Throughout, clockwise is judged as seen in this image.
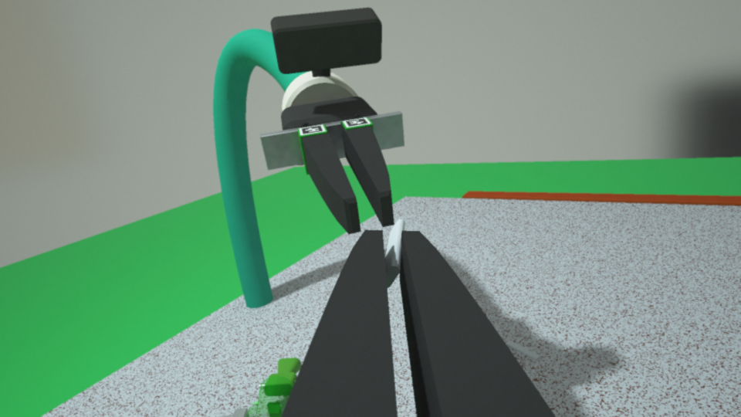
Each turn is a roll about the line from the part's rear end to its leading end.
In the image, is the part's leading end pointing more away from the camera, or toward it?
away

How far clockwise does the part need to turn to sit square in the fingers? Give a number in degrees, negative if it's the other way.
-28

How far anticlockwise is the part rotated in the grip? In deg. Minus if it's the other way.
-28
